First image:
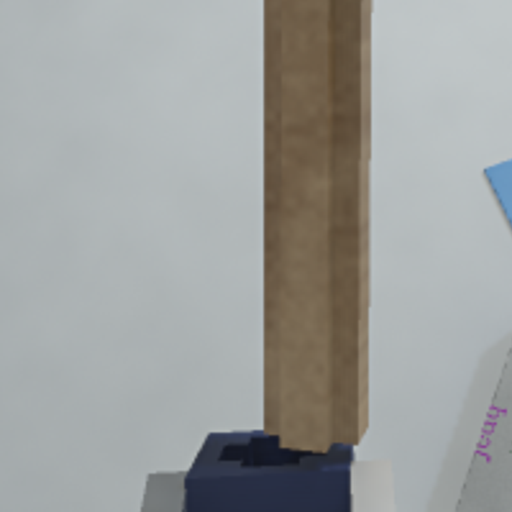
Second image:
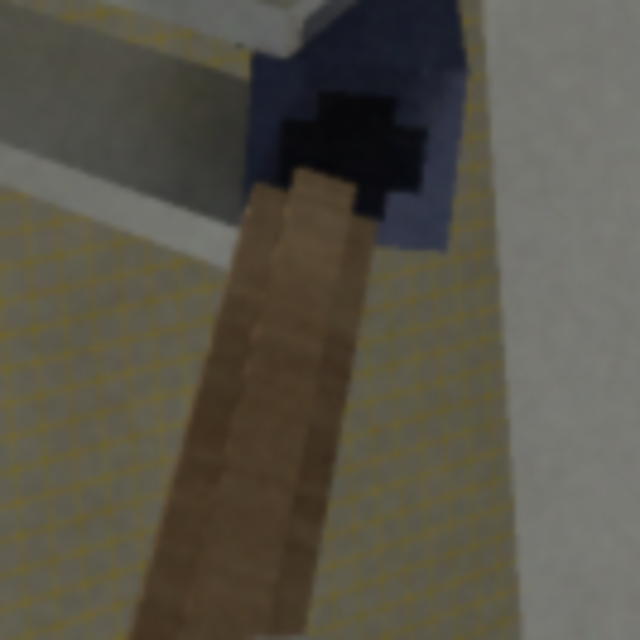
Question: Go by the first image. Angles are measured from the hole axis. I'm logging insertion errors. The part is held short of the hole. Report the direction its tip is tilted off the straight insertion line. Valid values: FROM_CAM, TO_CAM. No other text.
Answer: FROM_CAM
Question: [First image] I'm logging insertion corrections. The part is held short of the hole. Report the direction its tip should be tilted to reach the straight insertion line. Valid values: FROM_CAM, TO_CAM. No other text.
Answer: TO_CAM
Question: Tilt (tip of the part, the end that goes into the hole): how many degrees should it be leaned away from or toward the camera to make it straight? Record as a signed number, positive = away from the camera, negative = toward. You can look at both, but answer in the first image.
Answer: -8°
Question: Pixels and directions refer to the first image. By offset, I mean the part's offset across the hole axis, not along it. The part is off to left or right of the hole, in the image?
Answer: Right
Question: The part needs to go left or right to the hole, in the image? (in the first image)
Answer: Left
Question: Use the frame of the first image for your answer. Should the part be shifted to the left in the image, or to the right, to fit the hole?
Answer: It should be shifted to the left.
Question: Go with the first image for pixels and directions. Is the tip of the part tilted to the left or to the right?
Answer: The tip is tilted to the left.
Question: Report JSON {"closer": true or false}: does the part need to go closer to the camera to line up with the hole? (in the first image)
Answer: {"closer": false}
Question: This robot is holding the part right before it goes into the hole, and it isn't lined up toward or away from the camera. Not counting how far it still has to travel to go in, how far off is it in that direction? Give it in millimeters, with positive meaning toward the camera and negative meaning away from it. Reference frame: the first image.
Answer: +3.6 mm
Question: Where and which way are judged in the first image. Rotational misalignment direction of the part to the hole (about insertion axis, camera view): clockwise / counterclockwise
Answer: clockwise
